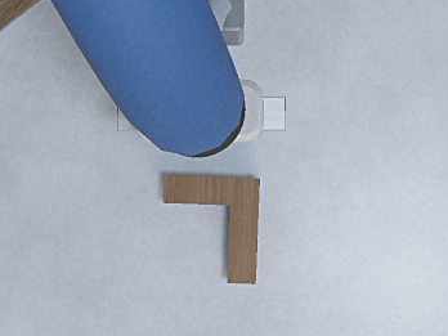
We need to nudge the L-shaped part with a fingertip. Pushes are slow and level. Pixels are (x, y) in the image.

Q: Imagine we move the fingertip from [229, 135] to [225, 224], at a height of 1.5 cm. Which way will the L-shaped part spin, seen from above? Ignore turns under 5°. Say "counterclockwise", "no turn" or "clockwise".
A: no turn
